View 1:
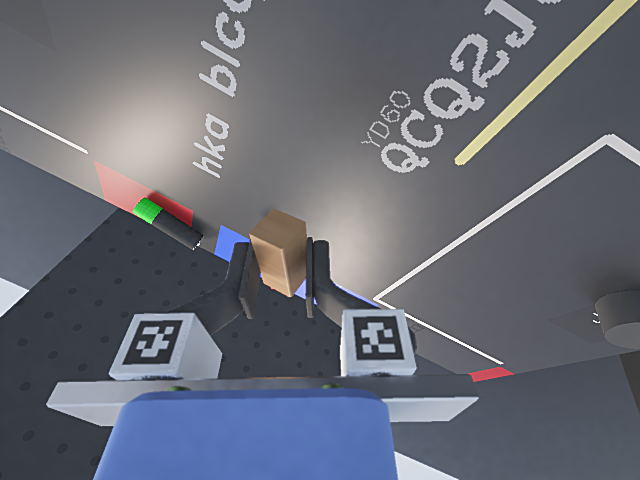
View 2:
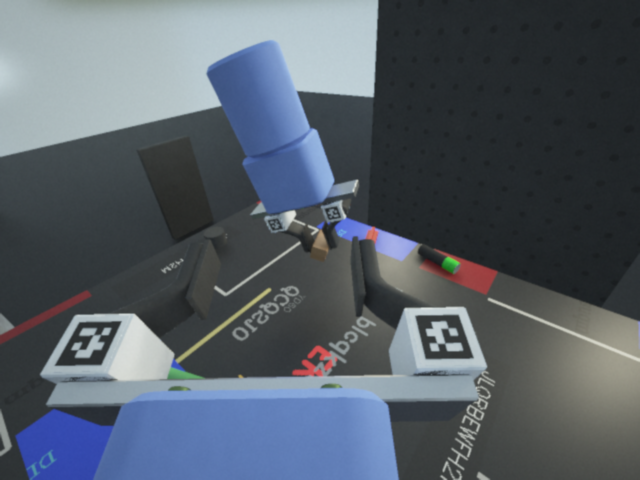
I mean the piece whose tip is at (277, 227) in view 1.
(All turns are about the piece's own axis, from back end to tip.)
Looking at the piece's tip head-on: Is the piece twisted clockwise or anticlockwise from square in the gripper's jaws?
clockwise
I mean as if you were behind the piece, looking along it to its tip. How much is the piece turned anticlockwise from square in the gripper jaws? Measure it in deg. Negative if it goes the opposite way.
31.9
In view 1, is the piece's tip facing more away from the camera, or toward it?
toward
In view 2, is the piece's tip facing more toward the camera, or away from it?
toward
